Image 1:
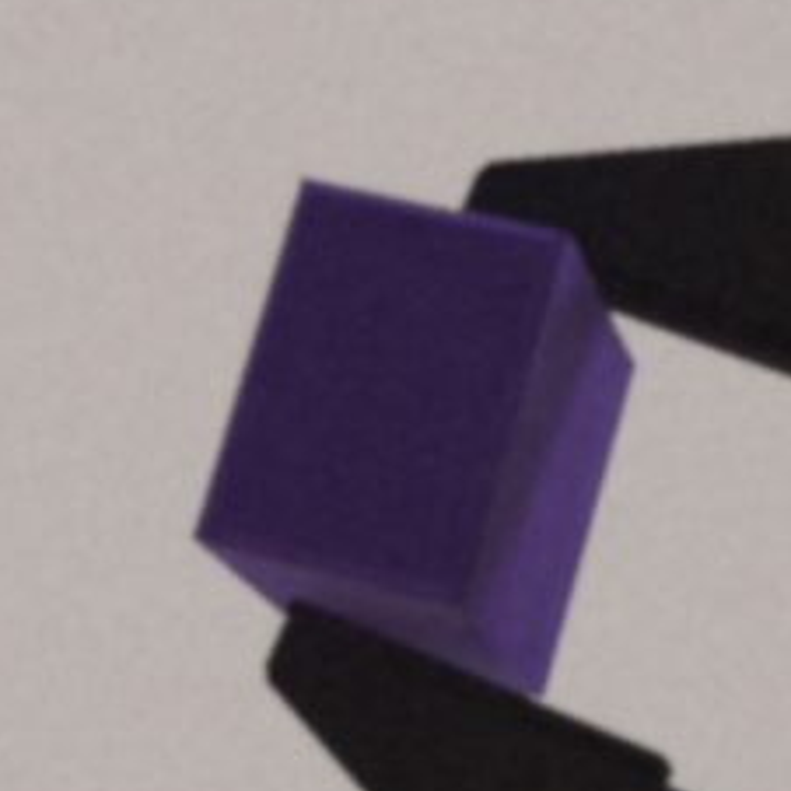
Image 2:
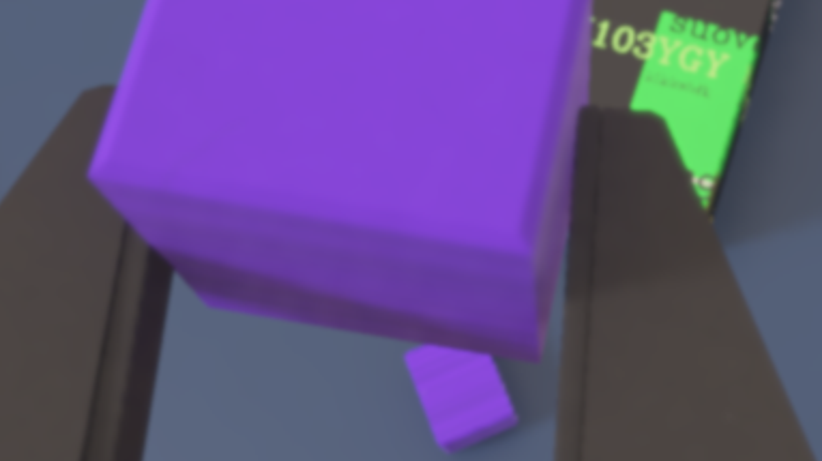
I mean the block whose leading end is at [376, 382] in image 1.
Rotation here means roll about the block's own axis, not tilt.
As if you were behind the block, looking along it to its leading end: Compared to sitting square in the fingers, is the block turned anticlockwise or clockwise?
clockwise
